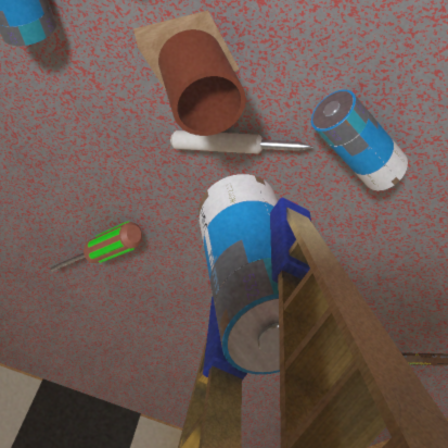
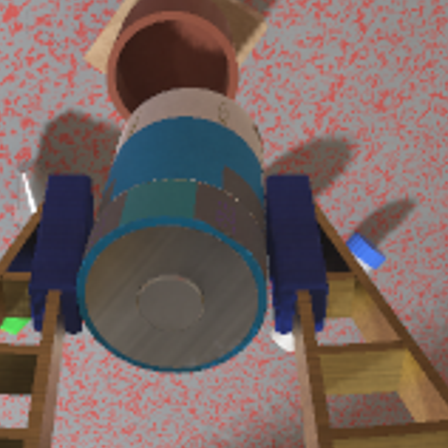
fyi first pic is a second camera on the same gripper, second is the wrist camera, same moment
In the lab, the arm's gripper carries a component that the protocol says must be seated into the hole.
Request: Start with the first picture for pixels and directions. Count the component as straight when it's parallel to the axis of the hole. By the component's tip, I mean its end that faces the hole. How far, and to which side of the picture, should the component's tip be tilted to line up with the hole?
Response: 3° to the left

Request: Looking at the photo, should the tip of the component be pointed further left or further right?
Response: It should be pointed further left.

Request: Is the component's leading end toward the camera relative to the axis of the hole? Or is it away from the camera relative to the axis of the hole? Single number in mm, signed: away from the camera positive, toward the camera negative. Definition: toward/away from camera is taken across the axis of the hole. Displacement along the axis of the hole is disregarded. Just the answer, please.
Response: +2

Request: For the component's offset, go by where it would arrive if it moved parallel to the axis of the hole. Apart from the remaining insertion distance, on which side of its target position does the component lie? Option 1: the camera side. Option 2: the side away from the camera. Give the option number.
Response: 2

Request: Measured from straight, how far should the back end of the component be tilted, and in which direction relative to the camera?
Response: 7°, away from the camera

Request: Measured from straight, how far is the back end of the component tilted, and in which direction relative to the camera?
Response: 7°, toward the camera

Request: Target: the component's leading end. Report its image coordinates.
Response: x=237, y=207

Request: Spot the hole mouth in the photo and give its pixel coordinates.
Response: x=209, y=104

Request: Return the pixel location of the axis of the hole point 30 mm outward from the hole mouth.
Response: x=227, y=146

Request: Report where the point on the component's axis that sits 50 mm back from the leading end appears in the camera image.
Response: x=275, y=336

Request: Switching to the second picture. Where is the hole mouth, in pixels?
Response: x=172, y=76

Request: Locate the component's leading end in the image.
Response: x=191, y=153

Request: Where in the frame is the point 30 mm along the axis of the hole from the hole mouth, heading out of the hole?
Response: x=169, y=107

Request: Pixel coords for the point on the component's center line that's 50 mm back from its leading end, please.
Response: x=171, y=300

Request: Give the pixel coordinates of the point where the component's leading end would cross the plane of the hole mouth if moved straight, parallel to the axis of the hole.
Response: x=191, y=82

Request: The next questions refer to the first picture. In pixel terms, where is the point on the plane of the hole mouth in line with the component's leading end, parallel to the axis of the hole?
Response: x=201, y=112
